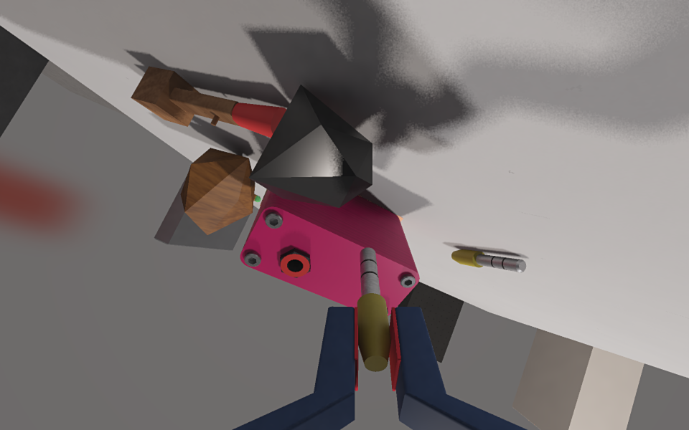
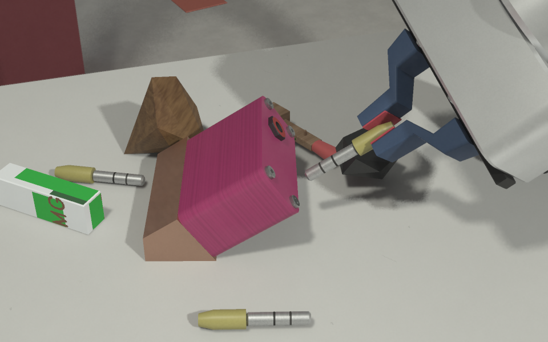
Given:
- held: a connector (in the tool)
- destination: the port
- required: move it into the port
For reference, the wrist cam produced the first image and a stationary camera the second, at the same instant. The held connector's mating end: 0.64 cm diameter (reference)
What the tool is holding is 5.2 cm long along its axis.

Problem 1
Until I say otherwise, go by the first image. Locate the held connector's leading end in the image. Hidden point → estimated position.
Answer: (367, 252)
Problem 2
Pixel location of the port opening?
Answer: (295, 265)
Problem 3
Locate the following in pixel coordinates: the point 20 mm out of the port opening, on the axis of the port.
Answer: (289, 300)
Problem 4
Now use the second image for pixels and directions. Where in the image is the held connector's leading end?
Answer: (306, 176)
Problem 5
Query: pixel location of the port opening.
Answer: (279, 127)
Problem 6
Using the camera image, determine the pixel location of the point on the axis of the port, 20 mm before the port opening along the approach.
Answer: (310, 108)
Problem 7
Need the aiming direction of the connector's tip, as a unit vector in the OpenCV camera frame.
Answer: [-0.84, 0.49, 0.24]
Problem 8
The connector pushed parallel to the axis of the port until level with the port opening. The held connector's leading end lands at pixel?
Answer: (302, 178)
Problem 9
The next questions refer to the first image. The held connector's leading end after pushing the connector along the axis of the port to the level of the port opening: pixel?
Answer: (367, 249)
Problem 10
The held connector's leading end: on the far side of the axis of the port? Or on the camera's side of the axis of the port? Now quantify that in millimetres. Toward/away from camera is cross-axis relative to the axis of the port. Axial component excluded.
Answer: Camera's side, 8.7 mm
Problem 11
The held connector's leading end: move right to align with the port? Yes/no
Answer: No
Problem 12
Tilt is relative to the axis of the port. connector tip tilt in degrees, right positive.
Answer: 3.1
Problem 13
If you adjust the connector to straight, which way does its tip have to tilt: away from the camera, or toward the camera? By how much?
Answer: Toward the camera, 3.1 degrees
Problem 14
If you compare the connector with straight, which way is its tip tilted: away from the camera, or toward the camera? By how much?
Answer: Away from the camera, 3.1 degrees
